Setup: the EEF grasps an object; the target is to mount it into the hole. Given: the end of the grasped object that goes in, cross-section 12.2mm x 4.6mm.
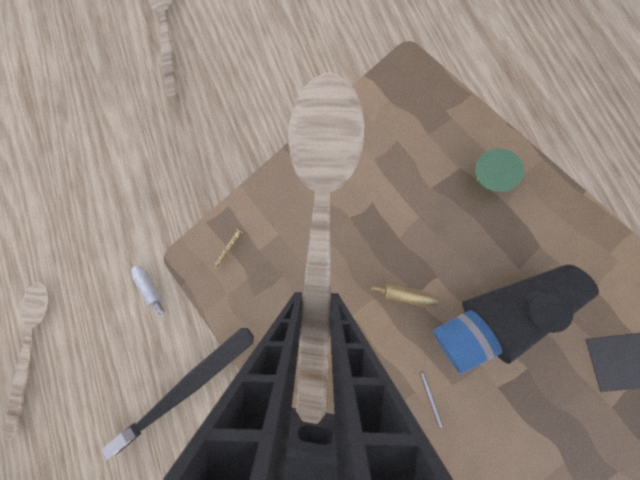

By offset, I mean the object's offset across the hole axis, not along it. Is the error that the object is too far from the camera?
Yes

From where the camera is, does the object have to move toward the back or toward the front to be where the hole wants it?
front

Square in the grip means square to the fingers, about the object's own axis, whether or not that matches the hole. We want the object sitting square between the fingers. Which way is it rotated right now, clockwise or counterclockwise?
Right now it's rotated clockwise, by 9.5°.

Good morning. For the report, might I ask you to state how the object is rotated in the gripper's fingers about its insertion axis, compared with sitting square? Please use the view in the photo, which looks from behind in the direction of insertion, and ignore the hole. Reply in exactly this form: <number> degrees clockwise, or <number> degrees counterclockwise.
9.5 degrees clockwise

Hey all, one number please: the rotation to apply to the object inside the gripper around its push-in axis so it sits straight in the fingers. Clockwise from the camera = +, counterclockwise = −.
-9.5°

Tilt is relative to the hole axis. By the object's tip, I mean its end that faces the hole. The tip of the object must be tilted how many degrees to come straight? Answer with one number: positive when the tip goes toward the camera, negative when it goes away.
-3.6°

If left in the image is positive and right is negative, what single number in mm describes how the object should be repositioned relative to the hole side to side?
-2.4 mm

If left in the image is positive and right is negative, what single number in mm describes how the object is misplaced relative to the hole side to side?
+2.4 mm
